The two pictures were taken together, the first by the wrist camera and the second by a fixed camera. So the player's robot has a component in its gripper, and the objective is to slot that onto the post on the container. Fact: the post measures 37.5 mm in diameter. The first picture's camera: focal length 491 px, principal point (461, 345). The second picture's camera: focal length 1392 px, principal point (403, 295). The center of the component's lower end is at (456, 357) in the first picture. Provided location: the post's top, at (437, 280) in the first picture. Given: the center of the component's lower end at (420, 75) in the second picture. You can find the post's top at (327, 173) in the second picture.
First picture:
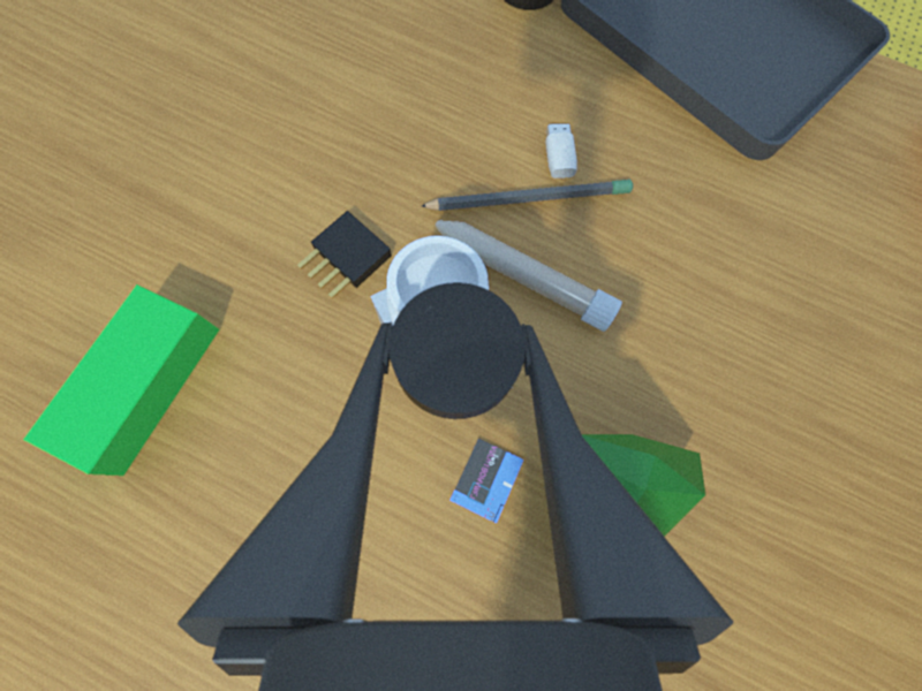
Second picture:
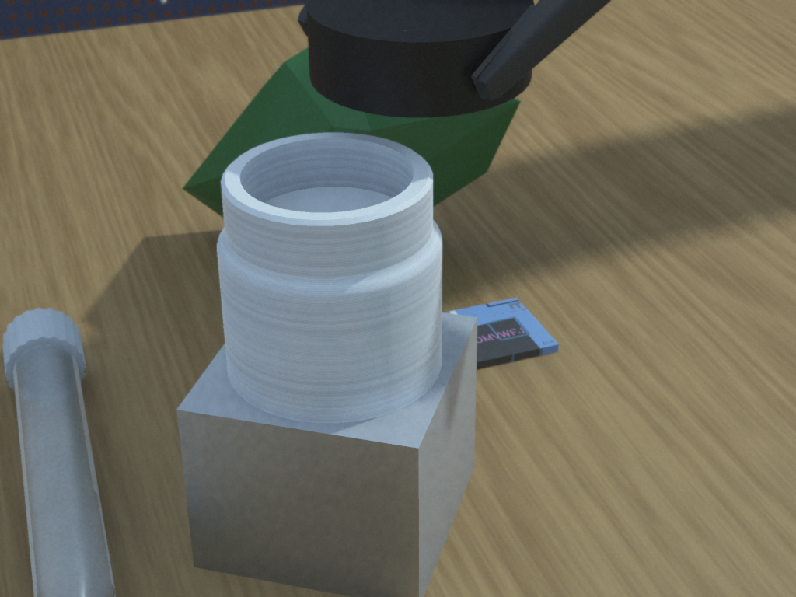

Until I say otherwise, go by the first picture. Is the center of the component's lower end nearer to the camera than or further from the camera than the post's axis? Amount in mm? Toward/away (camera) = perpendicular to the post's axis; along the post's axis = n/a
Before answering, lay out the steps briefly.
The first picture: bottom at (456, 357), post at (437, 280)
The second picture: bottom at (420, 75), post at (327, 173)
Let g be the gap along the axis, d the offset away from the first picture's camera, and s the offset to the right in the first picture
s ≈ 7.0 mm
In the first picture it looks -25.8 mm out along the axis: 0.41 g + 0.91 d - 0.04 s = -25.8
In the second picture it looks 18.1 mm out along the axis: 0.91 g - 0.29 d + 0.32 s = 18.1
Solving: g = 7.4 mm, d = -31.4 mm
Answer: Nearer, 31.4 mm
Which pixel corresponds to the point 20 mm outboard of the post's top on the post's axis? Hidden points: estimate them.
(436, 255)
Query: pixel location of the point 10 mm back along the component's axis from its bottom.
(457, 348)
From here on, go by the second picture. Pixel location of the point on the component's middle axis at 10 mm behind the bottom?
(420, 24)
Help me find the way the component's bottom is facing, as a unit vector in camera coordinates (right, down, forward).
[0.01, 0.86, 0.50]
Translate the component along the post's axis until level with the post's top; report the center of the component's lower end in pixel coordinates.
(420, 112)
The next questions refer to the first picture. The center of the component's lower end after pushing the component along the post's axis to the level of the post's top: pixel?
(455, 362)
